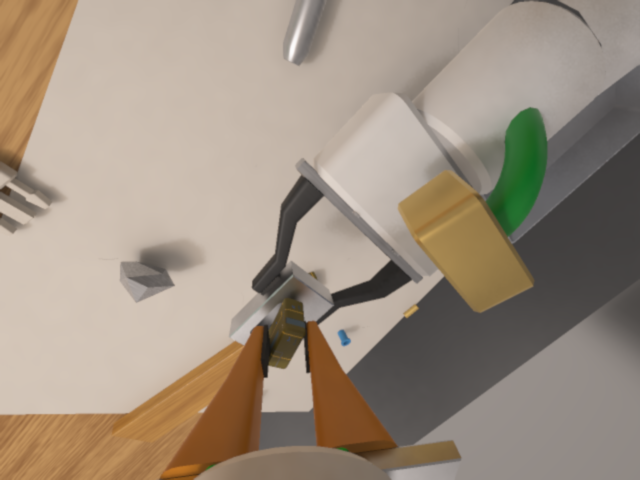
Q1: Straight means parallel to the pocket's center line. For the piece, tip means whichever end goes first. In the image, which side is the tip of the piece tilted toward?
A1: Right

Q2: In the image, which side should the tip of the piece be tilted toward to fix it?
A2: Left

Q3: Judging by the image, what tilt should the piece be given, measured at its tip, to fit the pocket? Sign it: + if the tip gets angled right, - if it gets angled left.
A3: -4°

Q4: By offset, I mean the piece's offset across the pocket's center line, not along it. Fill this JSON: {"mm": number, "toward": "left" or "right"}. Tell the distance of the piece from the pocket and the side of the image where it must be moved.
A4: {"mm": 7.3, "toward": "left"}

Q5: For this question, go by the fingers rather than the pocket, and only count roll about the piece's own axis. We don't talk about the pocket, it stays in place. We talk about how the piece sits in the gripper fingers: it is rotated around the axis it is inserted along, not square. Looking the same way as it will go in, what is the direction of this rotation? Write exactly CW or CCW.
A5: CW

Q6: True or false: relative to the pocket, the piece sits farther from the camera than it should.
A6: False

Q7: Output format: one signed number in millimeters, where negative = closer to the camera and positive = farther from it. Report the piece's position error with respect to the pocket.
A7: -6.0

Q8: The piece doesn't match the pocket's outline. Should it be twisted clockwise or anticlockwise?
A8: clockwise

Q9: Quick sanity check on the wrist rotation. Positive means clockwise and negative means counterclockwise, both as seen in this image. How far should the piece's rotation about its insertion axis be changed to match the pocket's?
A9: 21°
